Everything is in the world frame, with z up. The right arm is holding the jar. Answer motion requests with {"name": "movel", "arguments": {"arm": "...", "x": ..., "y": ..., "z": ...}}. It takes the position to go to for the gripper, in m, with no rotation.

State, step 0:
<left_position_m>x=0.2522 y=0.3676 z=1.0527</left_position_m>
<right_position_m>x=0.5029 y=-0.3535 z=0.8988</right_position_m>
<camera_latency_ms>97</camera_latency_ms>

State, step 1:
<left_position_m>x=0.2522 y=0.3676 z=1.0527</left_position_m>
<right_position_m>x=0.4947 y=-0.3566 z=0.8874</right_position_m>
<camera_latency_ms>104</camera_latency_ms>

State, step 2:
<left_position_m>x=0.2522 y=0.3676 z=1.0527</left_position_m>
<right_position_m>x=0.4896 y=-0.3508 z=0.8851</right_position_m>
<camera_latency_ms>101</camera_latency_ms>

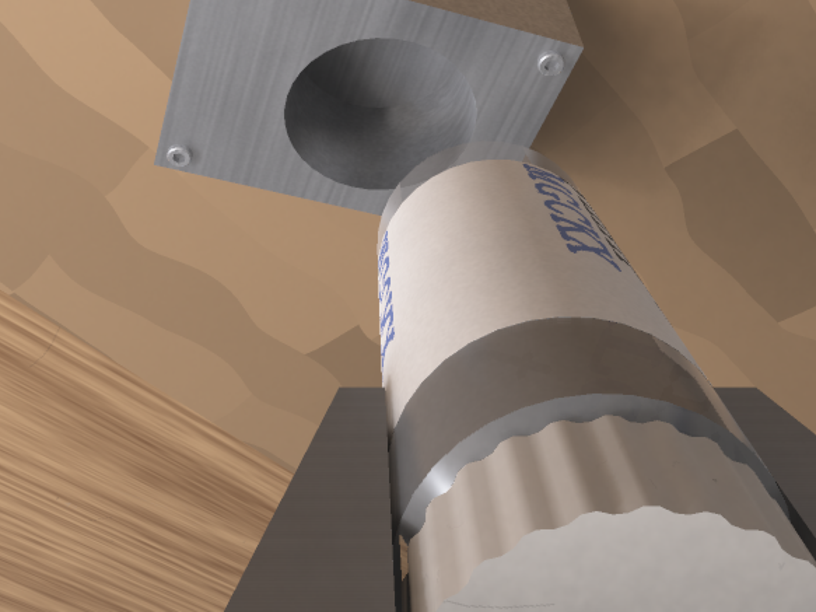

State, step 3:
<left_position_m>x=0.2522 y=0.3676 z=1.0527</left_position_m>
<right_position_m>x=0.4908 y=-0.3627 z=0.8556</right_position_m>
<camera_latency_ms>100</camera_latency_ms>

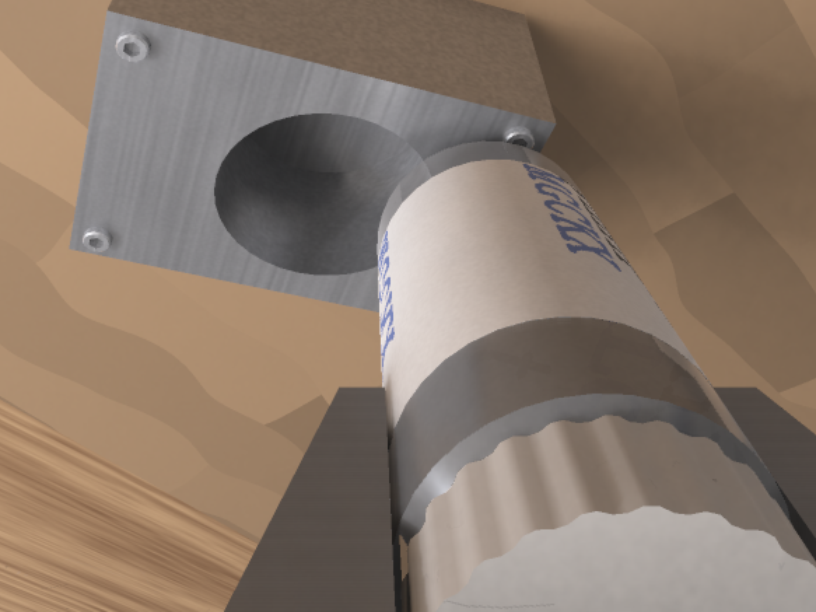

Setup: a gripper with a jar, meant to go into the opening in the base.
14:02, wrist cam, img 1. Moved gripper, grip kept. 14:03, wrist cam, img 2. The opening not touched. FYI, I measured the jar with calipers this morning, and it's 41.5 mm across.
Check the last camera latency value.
100 ms
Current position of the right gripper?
x=0.4908 y=-0.3627 z=0.8556
